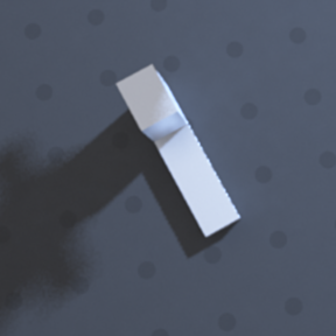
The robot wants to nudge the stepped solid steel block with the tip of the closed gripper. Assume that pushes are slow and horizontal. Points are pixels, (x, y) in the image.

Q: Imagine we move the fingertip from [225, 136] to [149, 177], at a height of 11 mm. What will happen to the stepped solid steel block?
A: It slides, and turns clockwise by about 35° (seen from above).
